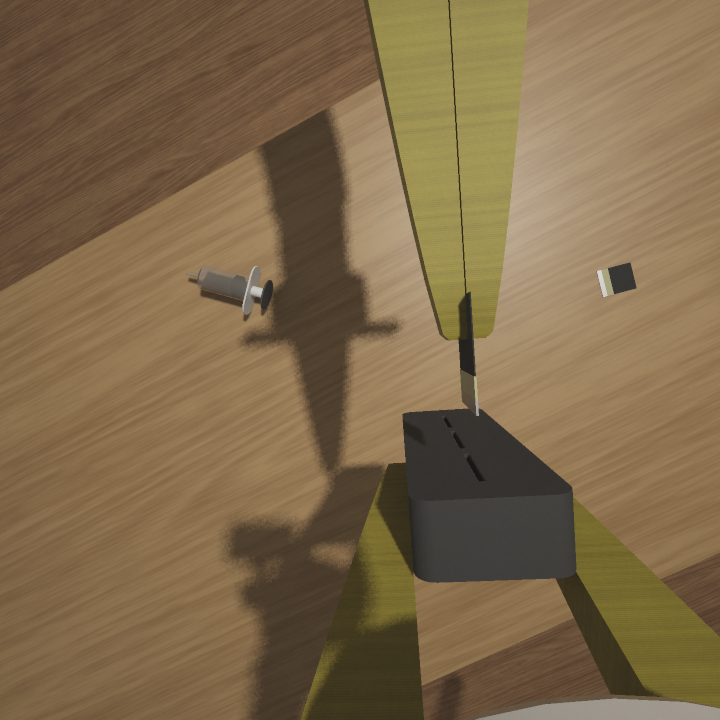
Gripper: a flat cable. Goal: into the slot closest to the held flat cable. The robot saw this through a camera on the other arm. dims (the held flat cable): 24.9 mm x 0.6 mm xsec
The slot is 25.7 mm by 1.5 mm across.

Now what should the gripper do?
It's lined up and straight, so slide it straight in.
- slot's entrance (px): x=473, y=466
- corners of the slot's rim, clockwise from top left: x=463, y=454, x=468, y=453, x=484, y=480, x=478, y=480
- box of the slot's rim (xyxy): [463, 453, 484, 480]
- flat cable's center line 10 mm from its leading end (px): x=467, y=372
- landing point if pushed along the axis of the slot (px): x=473, y=466
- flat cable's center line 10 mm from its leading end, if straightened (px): x=467, y=372
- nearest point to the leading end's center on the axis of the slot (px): x=469, y=408
